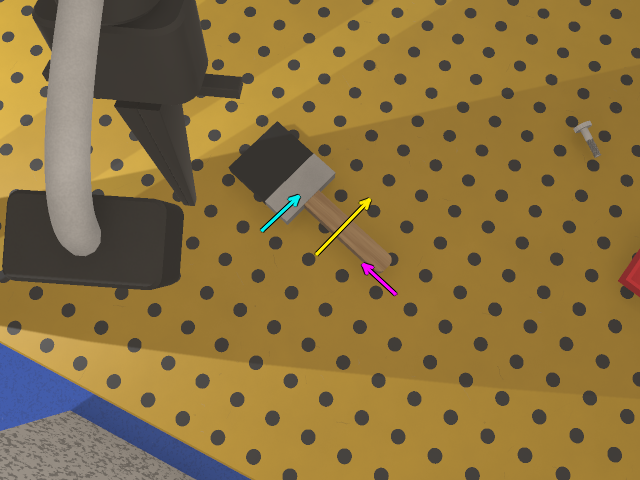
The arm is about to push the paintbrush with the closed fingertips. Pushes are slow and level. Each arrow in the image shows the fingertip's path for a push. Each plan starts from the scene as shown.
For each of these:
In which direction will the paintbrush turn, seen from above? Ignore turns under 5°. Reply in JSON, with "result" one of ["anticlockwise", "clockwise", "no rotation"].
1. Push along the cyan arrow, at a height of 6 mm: {"result": "no rotation"}
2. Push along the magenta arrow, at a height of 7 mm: {"result": "no rotation"}
